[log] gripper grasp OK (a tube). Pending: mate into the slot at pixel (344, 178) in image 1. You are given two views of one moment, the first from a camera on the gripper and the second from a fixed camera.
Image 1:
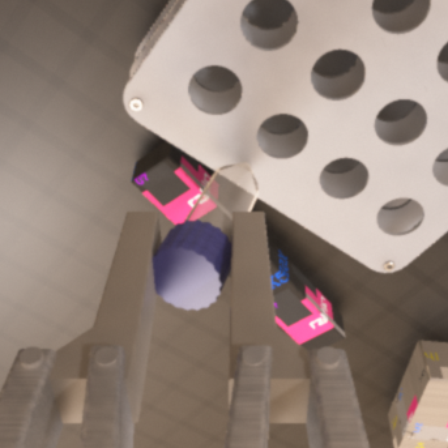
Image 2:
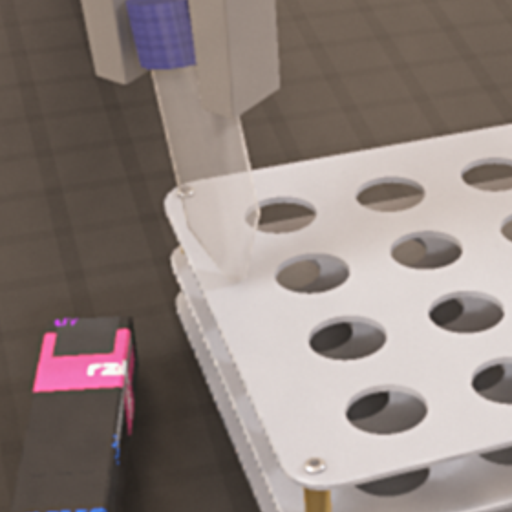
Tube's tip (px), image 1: (245, 167)
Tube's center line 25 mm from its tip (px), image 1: (224, 205)
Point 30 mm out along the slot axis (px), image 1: (355, 236)
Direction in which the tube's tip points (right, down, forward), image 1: [0.24, -0.53, 0.81]
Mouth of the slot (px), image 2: (347, 337)
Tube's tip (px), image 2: (237, 278)
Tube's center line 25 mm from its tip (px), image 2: (212, 167)
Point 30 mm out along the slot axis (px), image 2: (340, 211)
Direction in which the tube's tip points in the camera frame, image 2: [0.13, 0.92, 0.36]
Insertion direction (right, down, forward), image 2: [-0.04, 0.84, 0.54]
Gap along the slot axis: 0.6 mm
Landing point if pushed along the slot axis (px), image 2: (237, 281)
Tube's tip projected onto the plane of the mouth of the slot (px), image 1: (245, 166)
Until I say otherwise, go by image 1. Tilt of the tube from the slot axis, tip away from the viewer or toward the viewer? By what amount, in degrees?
Away, 7°
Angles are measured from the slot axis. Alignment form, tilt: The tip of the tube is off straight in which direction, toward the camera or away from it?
The tip is off straight by 7° away from the camera.
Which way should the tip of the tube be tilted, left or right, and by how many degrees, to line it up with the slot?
Left, 13 degrees
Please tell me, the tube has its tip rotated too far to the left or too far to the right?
Too far to the right.
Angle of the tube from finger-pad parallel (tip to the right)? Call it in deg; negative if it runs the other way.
14
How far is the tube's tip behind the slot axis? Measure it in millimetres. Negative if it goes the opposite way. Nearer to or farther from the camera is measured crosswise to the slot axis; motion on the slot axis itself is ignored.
-8.6
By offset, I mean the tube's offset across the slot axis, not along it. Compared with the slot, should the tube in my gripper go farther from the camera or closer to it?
It should go farther from the camera.
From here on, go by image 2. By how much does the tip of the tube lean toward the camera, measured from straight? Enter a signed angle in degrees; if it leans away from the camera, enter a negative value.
13°
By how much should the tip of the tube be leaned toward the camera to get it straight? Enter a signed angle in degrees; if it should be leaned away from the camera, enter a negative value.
-13°
